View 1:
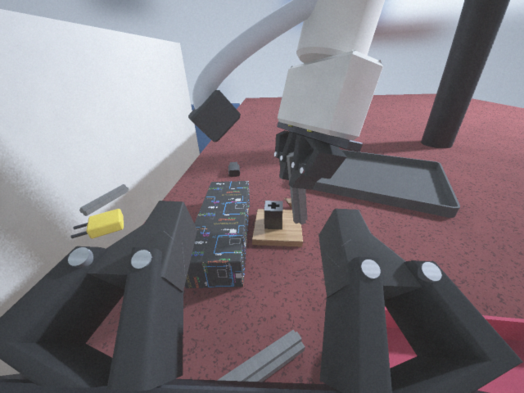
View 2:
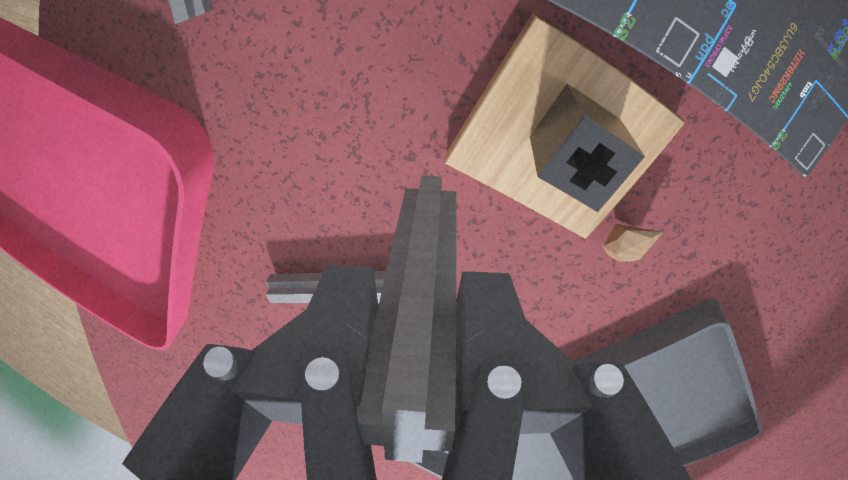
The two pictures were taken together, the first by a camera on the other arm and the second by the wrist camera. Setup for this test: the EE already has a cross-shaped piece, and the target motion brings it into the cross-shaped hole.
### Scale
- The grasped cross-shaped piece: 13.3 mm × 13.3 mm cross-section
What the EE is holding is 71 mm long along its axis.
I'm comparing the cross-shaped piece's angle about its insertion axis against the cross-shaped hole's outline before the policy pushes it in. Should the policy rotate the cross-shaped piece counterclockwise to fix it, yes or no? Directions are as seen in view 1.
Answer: No.

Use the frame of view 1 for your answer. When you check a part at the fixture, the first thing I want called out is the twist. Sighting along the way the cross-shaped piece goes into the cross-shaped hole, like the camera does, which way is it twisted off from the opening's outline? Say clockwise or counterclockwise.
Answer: counterclockwise

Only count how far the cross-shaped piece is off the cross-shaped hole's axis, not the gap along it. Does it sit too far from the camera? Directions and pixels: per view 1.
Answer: No.

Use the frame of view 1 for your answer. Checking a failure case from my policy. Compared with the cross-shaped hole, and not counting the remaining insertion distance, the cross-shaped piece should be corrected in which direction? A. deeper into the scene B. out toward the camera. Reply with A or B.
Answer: A

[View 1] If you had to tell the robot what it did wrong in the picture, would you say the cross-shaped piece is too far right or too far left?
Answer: I'd say it's too far right.

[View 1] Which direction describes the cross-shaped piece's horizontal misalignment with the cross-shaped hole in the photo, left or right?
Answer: Right

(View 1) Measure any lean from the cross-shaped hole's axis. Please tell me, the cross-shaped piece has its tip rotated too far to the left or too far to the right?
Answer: Too far to the right.

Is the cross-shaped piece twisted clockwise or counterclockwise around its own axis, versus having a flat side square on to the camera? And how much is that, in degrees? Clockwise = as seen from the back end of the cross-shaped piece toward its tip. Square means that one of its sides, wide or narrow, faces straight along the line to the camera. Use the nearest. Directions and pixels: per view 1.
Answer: Hard to tell from this view: probably between 15.0° counterclockwise and 50.0° counterclockwise. A closer look or another angle would help.
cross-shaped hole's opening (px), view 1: [273, 205]
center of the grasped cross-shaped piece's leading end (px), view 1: [300, 220]
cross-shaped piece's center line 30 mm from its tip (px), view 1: [298, 195]
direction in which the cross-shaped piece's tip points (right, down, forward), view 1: [0.15, 0.87, 0.48]
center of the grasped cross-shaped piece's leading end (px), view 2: [430, 199]
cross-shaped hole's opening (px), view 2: [592, 167]
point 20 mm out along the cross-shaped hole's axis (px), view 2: [609, 209]
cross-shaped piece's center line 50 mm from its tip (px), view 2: [415, 332]
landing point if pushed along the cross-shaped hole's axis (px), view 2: [432, 189]
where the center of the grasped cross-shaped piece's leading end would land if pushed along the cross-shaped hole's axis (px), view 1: [300, 224]

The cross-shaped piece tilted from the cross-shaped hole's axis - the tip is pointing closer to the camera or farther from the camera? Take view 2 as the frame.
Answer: farther

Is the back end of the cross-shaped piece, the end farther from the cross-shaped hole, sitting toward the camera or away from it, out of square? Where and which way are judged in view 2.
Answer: Toward the camera
